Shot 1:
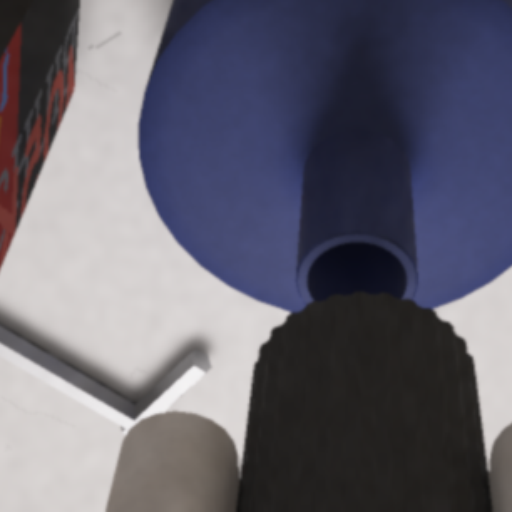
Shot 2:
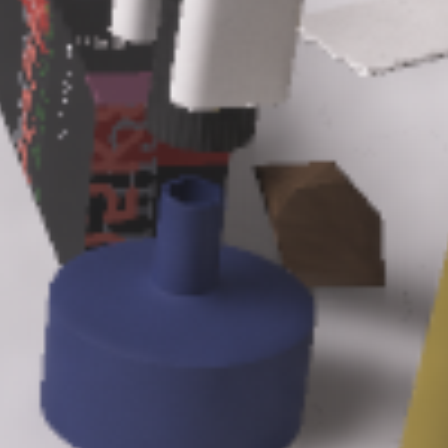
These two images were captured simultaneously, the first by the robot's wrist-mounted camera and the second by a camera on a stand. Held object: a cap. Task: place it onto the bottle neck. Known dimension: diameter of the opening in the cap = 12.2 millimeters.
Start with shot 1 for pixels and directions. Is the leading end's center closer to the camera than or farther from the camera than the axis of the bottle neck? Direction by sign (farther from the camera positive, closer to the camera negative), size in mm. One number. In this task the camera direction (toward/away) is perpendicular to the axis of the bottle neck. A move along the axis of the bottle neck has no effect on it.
0.5
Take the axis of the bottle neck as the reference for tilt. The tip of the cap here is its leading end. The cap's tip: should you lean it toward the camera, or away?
toward
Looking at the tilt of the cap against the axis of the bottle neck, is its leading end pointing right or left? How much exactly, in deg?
0°
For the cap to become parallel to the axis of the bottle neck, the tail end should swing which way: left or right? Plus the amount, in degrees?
0°
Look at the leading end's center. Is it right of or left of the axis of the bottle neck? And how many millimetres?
0.6 mm right
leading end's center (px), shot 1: [364, 381]
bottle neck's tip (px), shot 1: [357, 281]
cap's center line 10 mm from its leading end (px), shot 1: [364, 477]
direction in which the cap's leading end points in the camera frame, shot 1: [0.00, -0.45, 0.89]
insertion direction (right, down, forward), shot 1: [-0.01, -0.49, 0.87]
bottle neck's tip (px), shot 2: [194, 191]
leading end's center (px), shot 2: [199, 129]
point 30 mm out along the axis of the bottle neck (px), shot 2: [212, 21]
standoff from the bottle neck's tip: 11.6 mm
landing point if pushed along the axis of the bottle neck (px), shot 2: [192, 193]
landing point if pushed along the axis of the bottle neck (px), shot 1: [363, 286]
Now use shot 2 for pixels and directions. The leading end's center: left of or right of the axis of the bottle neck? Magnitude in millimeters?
0.2 mm left
